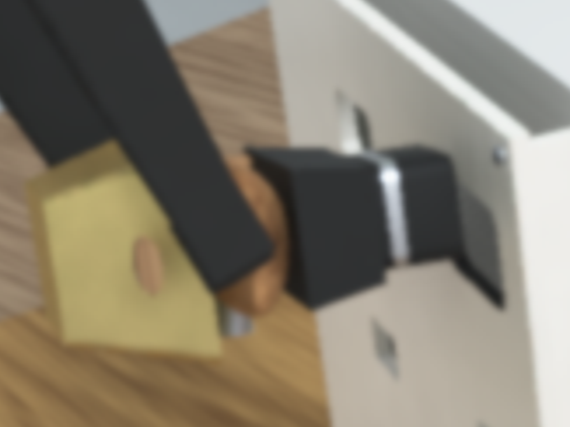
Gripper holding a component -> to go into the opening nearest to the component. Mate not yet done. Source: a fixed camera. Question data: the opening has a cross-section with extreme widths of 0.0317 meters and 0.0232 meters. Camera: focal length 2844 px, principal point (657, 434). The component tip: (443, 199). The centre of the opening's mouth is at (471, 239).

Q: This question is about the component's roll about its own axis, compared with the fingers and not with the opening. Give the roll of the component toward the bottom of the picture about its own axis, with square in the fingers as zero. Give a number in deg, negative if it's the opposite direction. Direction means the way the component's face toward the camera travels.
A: +8.9
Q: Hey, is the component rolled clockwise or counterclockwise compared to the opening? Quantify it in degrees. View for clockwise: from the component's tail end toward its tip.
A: counterclockwise, 15.5 degrees
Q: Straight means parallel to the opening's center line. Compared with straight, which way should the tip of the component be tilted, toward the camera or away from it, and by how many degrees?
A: Away from the camera, 5.2°
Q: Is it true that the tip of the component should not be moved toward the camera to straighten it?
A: Yes
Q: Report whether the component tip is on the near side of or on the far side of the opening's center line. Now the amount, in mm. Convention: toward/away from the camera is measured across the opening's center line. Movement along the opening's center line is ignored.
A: Can't tell exactly from this view: somewhere between 11.0 mm to the near side and 1.0 mm to the near side. A closer look or another angle would help.
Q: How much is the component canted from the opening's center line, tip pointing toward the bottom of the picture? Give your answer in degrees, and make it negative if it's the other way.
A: +5.6
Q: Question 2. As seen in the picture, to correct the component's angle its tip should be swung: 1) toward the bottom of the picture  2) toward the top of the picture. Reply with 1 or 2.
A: 2
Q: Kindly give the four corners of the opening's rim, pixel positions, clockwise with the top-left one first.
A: (436, 161), (495, 213), (507, 318), (448, 263)
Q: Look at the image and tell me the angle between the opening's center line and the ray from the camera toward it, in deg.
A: 72.1 degrees
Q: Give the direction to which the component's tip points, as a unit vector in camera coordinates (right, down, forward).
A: [0.95, -0.17, 0.27]
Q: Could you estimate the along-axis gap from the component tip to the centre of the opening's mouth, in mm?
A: 4.8 mm
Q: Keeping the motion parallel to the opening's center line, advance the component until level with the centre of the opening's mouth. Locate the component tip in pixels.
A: (465, 194)
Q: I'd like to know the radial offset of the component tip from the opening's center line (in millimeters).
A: 9.9 mm
